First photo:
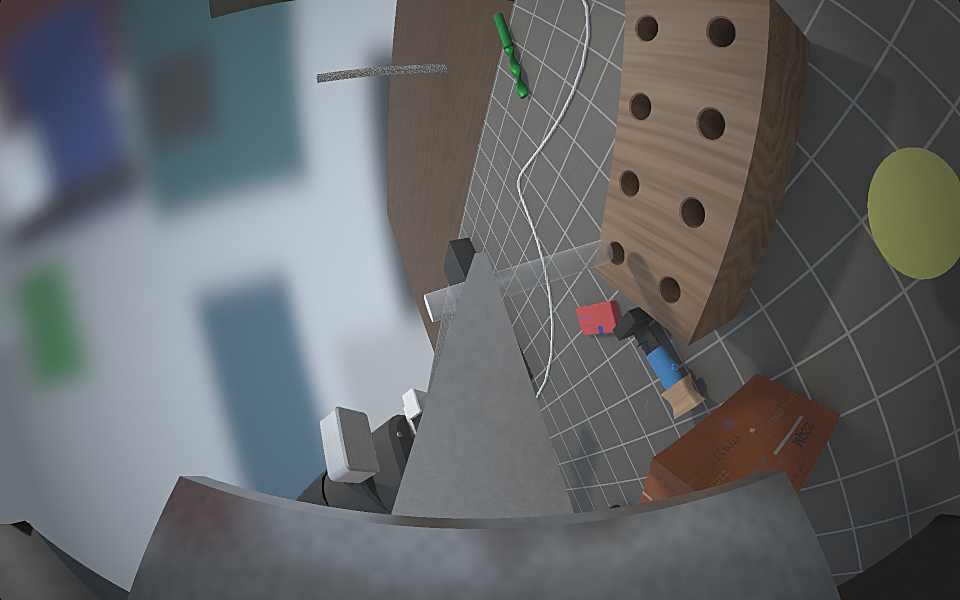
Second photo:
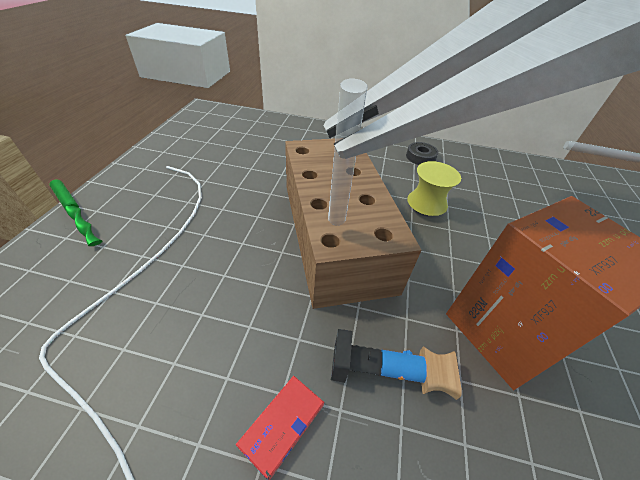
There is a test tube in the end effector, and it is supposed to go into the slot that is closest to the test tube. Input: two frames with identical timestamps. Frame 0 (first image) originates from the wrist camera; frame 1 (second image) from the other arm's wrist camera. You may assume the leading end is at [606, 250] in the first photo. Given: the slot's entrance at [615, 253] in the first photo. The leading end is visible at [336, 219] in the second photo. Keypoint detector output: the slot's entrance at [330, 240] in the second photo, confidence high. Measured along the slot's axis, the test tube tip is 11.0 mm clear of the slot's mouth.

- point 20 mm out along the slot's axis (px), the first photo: [582, 261]
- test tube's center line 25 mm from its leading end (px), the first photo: [557, 266]
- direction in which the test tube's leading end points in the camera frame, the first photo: [0.92, -0.31, 0.24]
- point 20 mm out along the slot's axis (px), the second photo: [333, 214]
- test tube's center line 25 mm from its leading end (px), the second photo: [340, 188]
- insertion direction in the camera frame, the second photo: [-0.06, 0.68, 0.73]
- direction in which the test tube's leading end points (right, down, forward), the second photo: [-0.04, 0.58, 0.81]
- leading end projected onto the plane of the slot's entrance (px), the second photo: [335, 232]
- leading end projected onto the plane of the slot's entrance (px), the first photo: [623, 247]

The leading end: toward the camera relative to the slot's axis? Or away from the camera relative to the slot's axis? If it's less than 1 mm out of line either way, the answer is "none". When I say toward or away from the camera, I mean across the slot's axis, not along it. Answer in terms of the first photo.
toward

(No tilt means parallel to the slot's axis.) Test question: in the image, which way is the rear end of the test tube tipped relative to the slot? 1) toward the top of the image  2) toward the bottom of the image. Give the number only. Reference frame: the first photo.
2

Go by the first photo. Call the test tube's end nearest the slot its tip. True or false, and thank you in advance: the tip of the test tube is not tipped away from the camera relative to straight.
True

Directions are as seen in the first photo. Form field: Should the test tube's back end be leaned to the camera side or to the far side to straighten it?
The back end should be leaned 6° to the camera side.

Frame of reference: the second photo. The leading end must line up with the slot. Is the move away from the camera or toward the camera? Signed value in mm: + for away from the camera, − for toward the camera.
-6.5

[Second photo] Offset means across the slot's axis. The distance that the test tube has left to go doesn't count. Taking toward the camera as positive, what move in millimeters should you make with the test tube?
6.5 mm
